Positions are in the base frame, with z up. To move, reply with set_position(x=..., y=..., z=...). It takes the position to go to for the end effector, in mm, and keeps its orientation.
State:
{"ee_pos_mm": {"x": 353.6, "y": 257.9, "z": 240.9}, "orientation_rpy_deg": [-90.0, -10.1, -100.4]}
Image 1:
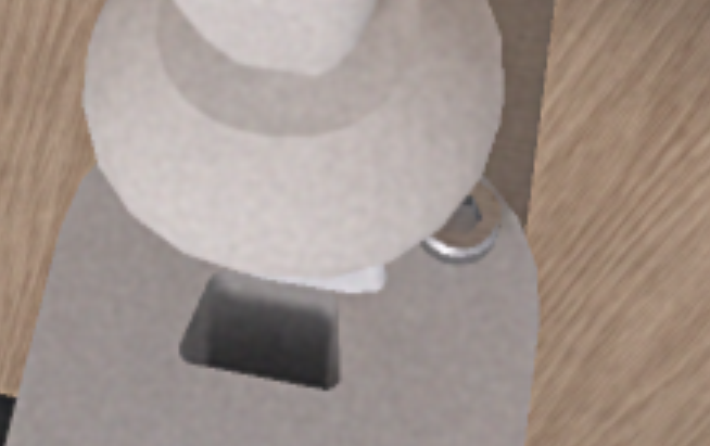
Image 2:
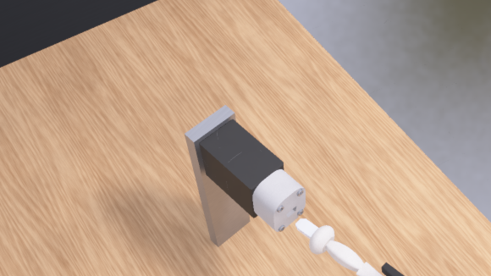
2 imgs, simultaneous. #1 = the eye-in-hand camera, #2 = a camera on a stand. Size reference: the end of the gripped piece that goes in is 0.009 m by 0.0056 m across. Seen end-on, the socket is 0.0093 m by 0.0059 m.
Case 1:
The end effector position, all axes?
{"x": 353.6, "y": 257.9, "z": 240.9}
